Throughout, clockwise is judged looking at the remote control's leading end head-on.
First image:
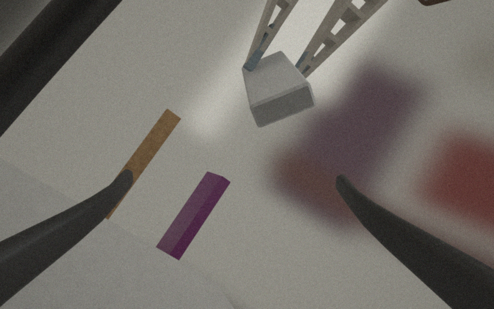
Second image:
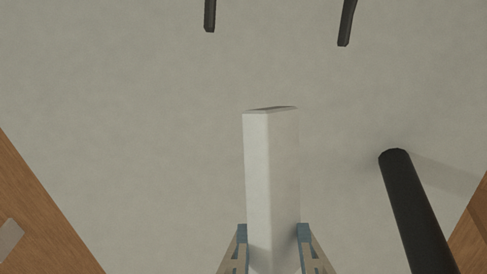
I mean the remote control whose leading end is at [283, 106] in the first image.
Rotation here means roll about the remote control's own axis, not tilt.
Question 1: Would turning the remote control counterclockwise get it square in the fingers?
yes
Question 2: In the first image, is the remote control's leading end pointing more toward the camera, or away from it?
toward
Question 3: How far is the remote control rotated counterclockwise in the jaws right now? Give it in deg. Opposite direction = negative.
-31.8
